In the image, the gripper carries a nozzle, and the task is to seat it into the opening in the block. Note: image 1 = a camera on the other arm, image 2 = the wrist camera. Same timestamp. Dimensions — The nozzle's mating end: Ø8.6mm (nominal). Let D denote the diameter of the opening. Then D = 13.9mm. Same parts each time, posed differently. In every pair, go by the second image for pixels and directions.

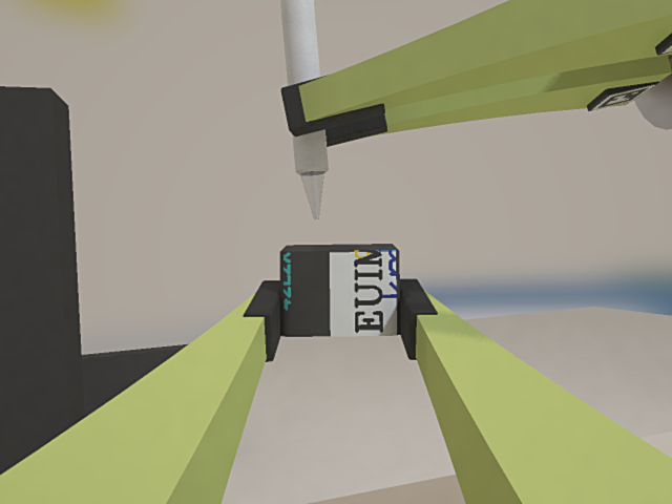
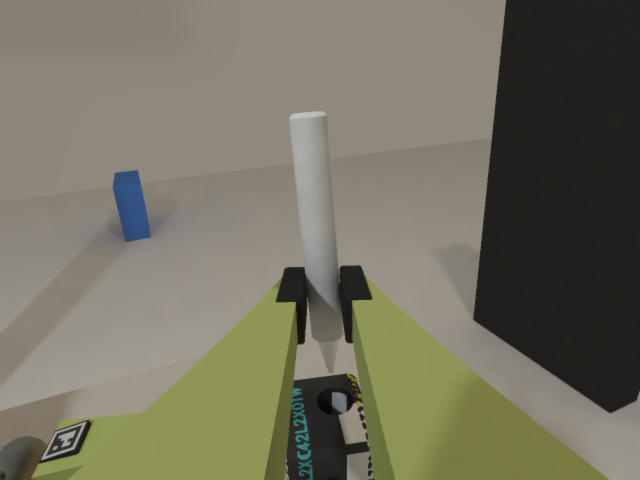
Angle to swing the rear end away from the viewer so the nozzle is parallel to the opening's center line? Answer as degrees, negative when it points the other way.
-3.8
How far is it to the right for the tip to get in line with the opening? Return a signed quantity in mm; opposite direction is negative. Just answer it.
1.3
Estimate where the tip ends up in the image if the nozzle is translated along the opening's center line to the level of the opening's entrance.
x=331, y=391

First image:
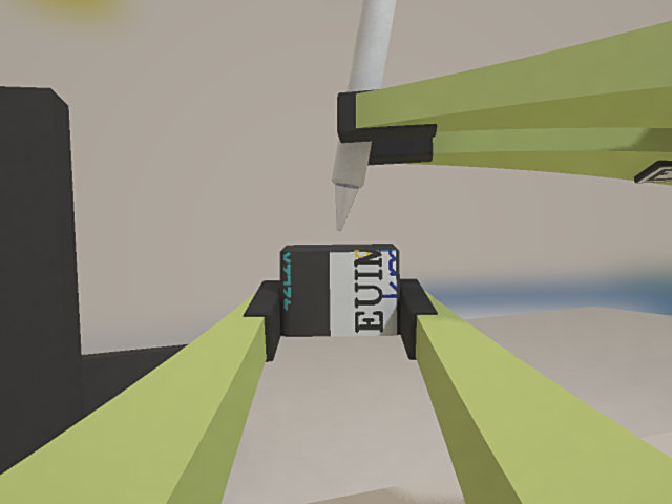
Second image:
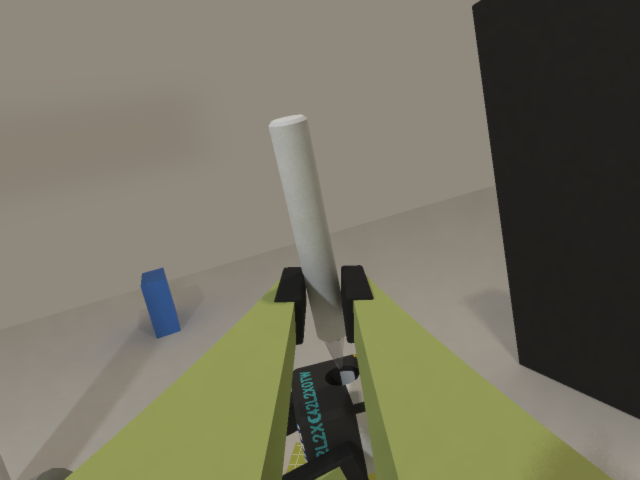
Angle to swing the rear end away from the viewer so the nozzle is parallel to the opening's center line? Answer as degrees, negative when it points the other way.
10.8
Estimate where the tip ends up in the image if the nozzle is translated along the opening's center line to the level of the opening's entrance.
x=342, y=379
